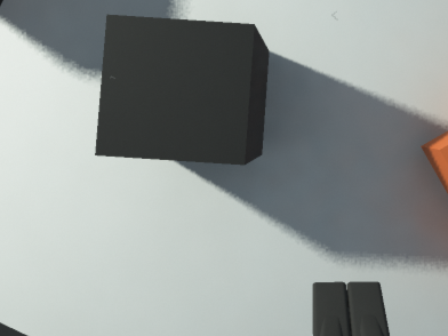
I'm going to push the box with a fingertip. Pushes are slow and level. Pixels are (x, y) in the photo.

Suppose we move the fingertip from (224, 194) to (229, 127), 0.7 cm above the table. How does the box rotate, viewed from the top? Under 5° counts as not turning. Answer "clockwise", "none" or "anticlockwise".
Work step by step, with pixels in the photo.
In the photo, it goes mostly up.
The center of mass is at (195, 94). Projected to the push's height, it's at (208, 98).
The push's line passes right of the center of mass.
Pushing up, right of the center of mass, turns it counterclockwise.
Answer: anticlockwise
